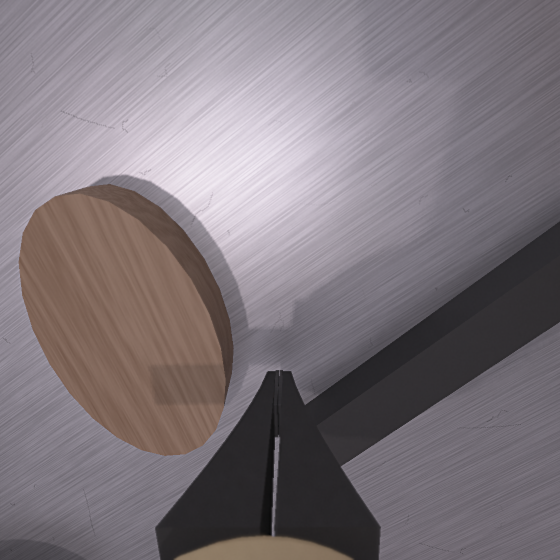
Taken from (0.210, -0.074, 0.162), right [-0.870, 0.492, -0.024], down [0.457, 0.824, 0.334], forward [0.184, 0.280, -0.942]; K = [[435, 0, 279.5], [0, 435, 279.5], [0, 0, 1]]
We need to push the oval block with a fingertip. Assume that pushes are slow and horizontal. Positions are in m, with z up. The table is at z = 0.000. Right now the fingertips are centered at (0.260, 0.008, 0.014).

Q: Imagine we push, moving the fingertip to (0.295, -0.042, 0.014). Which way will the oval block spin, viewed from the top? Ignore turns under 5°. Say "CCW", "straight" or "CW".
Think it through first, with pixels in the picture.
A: The push goes from (279, 384) to (133, 321).
In the picture, it goes mostly left.
The center of mass is at (138, 324).
The push's line passes through the center of mass.
Pushing left, through the center of mass, slides it with almost no turn.
Answer: straight
